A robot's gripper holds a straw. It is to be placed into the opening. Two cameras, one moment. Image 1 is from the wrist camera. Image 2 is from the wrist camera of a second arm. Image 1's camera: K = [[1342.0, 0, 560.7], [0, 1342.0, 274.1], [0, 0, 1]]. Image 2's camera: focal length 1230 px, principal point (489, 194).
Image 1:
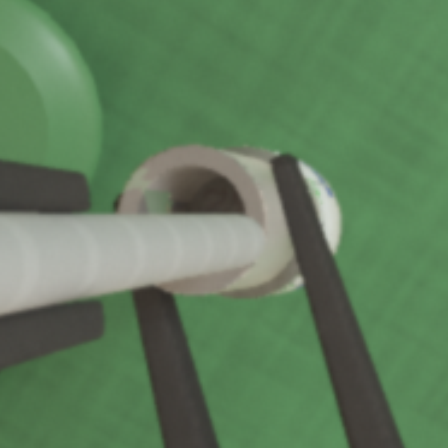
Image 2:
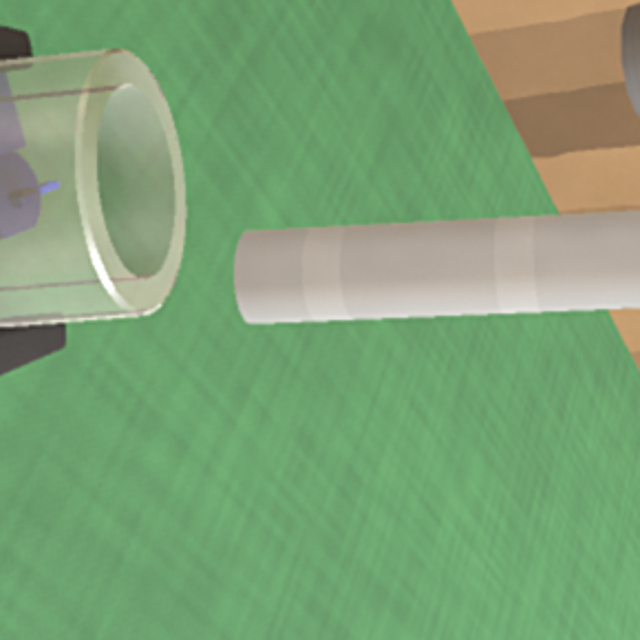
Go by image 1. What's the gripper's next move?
Swing the straw's back end 2 deg left, pivoting on its leading end. Move the straw 10 mm left. Then slide it straight in.
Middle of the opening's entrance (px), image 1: (191, 220)
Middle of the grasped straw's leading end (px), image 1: (238, 240)
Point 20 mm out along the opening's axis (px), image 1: (156, 218)
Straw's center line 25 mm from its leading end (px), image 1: (203, 244)
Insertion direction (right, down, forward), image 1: [-0.01, -0.03, 1.00]
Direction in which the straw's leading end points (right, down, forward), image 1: [-0.05, -0.04, 1.00]
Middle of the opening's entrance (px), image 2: (139, 181)
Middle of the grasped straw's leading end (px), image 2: (249, 277)
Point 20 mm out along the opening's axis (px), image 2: (351, 162)
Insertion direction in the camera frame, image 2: [-0.99, 0.09, 0.11]
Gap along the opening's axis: 11 mm
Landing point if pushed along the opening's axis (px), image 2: (124, 287)
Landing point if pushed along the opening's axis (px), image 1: (254, 240)
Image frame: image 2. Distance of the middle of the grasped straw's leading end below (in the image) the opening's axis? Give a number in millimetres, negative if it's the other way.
9
